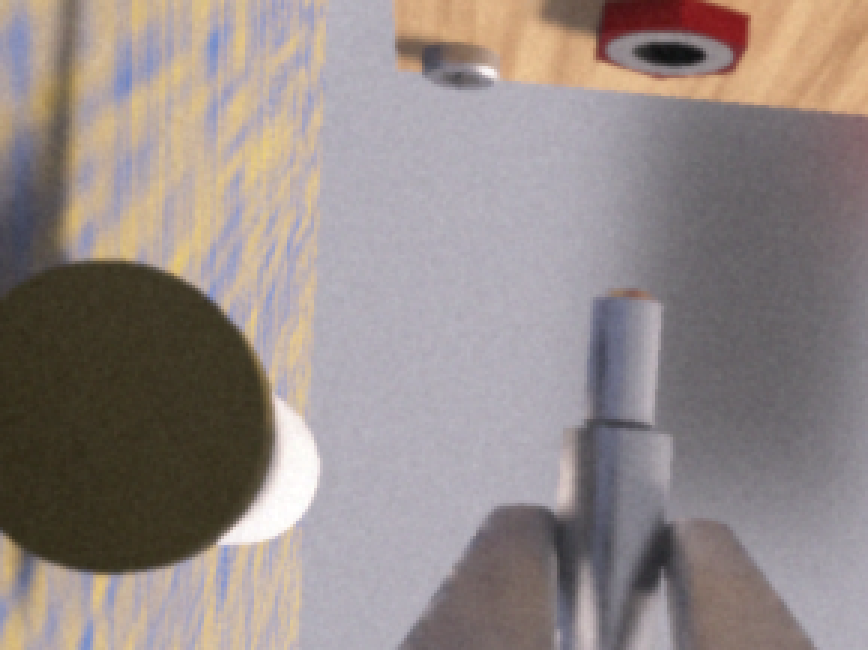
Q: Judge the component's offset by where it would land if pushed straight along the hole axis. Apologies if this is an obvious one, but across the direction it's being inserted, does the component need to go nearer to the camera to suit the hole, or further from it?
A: nearer
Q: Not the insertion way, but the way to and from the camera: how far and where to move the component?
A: 1.6 mm closer to the camera
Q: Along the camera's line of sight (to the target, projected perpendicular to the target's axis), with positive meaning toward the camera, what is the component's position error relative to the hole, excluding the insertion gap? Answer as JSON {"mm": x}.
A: {"mm": -1.6}
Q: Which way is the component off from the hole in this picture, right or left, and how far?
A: Left, 1.8 mm
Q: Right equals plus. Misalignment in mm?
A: -1.8 mm
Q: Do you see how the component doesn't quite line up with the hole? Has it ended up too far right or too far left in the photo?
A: It's ended up too far left.
